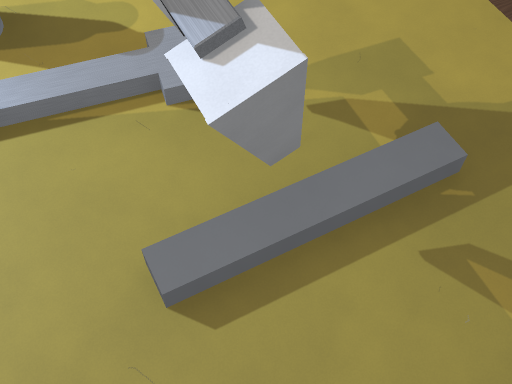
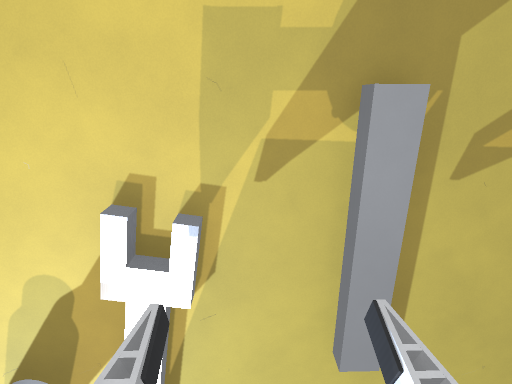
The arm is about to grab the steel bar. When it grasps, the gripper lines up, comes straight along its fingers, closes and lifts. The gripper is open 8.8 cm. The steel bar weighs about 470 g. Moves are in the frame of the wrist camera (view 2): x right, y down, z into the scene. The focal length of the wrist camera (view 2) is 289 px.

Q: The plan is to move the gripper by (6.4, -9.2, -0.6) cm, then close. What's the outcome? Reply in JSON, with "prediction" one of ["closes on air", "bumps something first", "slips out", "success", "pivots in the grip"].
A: {"prediction": "closes on air"}

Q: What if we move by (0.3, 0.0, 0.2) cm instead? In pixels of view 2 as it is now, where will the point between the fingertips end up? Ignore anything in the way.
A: (274, 309)

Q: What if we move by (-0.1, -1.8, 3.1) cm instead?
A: (264, 254)

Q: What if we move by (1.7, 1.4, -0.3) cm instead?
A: (307, 347)

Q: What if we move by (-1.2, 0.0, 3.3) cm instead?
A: (244, 286)

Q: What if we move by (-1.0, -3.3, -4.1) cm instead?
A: (241, 258)
